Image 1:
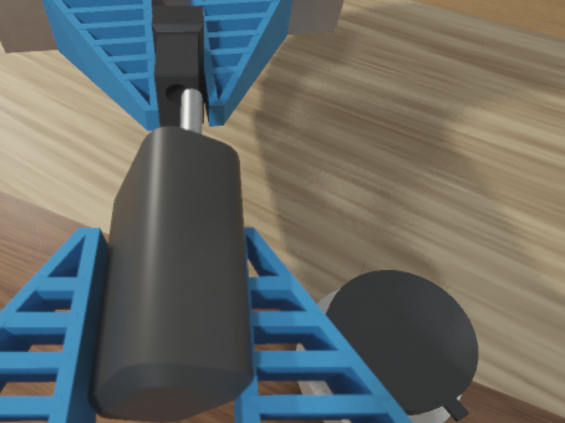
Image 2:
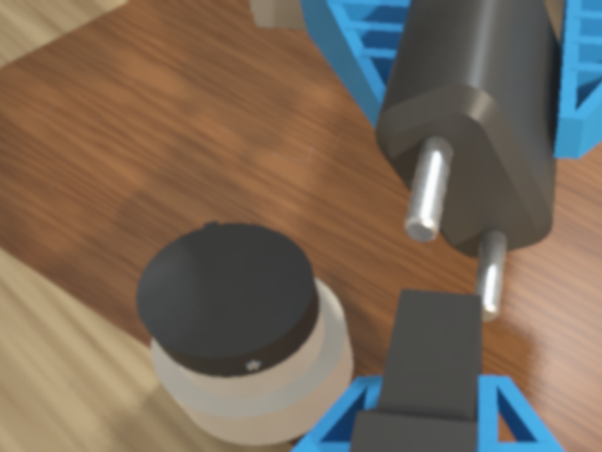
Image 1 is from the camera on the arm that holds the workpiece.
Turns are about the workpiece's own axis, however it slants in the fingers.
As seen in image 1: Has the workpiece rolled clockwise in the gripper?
Yes
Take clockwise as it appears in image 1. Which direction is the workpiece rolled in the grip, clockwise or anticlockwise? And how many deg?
Clockwise, 26 deg
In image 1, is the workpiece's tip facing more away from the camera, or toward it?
Away
